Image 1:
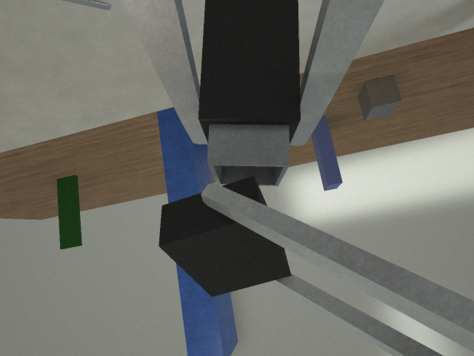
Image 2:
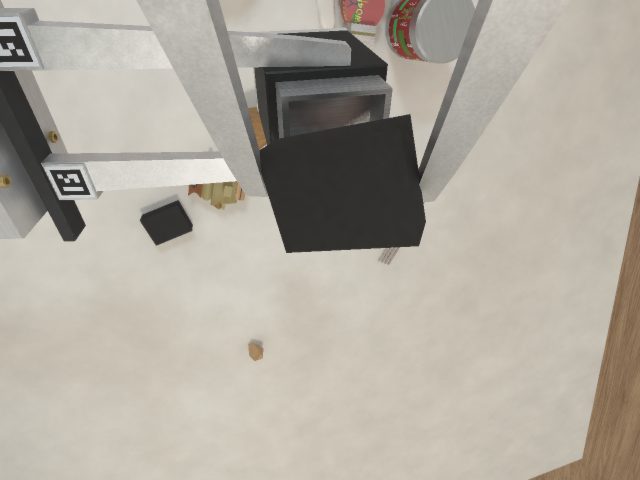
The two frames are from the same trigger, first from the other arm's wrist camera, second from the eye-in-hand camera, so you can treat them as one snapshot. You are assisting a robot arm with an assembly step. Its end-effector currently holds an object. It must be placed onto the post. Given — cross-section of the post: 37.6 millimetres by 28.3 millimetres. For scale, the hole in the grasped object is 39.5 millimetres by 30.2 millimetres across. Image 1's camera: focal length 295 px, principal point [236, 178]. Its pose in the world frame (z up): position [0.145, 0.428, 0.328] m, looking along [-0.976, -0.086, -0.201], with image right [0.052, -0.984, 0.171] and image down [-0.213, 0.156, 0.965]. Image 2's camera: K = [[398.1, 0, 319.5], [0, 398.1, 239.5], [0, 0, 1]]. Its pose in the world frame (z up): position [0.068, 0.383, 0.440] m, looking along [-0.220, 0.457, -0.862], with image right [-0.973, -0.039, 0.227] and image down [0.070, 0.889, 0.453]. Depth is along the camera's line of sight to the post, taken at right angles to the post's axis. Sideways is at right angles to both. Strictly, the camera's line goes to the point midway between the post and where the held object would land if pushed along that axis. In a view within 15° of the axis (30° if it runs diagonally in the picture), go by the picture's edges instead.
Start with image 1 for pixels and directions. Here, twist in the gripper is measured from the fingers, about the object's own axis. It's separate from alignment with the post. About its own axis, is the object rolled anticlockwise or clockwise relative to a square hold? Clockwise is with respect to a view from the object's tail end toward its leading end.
anticlockwise
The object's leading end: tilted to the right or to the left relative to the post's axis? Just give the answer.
left
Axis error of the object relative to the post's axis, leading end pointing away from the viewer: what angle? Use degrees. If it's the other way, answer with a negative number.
32.8
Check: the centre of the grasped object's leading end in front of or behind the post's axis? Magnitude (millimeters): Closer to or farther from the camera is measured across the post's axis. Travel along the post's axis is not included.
0 mm
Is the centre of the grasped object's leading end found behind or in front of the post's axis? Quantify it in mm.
0 mm
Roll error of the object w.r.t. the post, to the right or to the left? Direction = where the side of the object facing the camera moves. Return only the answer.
left
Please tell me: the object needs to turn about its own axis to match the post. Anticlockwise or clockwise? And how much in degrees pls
15.4° clockwise
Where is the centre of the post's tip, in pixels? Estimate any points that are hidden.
[248, 176]
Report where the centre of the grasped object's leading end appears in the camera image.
[228, 224]
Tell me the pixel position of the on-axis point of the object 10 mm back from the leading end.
[231, 246]
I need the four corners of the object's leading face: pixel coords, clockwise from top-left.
[161, 204], [254, 174], [281, 239], [209, 260]
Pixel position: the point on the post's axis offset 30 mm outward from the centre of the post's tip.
[246, 252]
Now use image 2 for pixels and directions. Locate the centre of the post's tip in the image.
[337, 133]
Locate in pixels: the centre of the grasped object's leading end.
[351, 179]
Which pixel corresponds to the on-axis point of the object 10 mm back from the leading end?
[342, 190]
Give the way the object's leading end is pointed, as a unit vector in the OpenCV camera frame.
[0.34, -0.47, 0.82]
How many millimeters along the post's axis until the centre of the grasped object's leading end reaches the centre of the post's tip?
19 mm
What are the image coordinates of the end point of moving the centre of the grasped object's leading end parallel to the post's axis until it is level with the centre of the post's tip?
[336, 152]
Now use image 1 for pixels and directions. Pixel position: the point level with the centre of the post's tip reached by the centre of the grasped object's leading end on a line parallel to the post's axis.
[230, 176]
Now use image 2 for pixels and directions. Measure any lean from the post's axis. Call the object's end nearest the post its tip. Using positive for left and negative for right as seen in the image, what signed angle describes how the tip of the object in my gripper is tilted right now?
-23.1°
